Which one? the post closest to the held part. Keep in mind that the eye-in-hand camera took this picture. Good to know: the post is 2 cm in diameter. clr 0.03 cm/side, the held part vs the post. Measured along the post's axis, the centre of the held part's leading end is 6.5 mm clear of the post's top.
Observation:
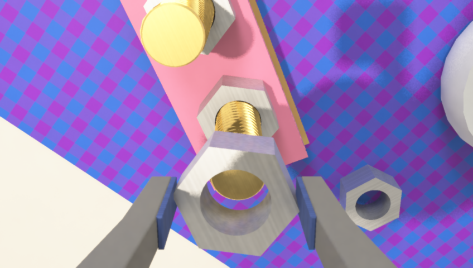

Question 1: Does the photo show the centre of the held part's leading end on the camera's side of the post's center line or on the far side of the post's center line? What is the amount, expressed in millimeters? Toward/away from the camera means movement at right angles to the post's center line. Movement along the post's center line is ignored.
Camera's side, 2 mm
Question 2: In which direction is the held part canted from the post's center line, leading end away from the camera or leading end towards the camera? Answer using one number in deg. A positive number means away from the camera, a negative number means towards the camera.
7
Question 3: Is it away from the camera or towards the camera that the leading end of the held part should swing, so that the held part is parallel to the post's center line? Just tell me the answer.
Towards
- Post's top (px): (238, 176)
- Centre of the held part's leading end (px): (238, 180)
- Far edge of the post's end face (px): (238, 199)
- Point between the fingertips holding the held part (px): (236, 190)
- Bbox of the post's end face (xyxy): [211, 152, 264, 199]
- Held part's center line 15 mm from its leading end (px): (235, 200)
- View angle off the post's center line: 29°
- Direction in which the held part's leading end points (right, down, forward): [0.05, -0.28, 0.96]
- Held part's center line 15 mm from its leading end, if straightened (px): (238, 206)
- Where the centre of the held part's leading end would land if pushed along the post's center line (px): (238, 171)
